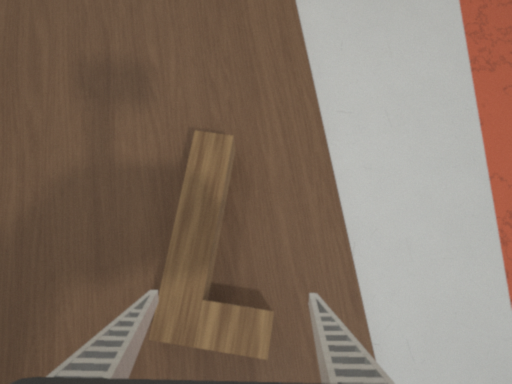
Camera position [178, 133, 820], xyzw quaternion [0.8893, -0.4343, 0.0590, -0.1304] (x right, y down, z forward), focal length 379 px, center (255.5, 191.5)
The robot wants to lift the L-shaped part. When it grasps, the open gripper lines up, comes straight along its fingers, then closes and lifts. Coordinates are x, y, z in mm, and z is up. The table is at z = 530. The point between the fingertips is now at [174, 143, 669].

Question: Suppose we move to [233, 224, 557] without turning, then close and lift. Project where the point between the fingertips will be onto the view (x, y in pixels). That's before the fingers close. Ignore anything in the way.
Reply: [207, 164]

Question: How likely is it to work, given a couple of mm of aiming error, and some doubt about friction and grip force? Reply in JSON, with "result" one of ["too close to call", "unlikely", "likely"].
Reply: {"result": "likely"}

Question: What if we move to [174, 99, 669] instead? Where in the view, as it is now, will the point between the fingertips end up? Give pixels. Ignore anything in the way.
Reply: [326, 374]

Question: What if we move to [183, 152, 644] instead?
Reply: [233, 268]

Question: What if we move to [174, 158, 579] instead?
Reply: [224, 284]

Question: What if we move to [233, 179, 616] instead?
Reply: [255, 173]

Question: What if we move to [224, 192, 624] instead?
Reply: [225, 167]

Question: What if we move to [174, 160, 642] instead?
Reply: [207, 273]

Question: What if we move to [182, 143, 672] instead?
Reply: [245, 280]

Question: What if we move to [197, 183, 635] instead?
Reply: [204, 208]
